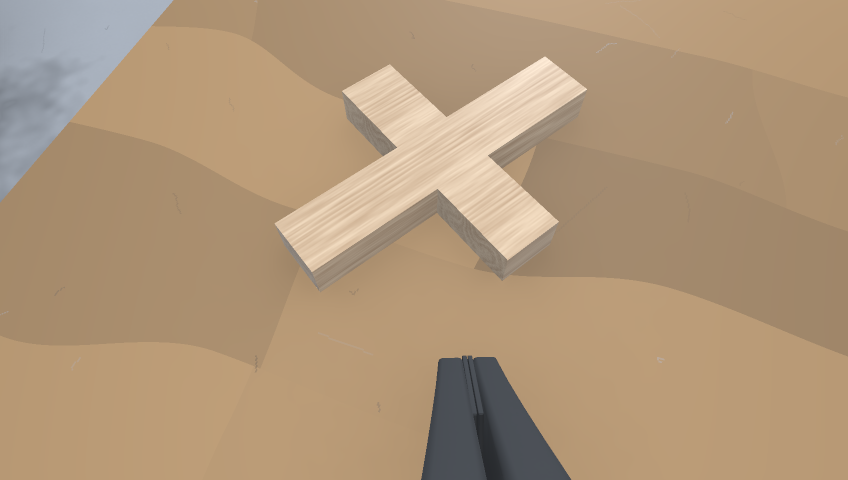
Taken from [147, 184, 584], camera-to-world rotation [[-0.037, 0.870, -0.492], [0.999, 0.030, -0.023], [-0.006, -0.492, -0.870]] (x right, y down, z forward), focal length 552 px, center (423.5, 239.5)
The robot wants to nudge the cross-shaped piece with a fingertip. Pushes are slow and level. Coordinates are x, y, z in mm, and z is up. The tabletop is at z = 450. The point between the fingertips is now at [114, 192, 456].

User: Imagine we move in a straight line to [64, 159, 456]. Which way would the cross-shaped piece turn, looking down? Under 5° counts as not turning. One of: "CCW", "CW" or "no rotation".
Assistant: CW
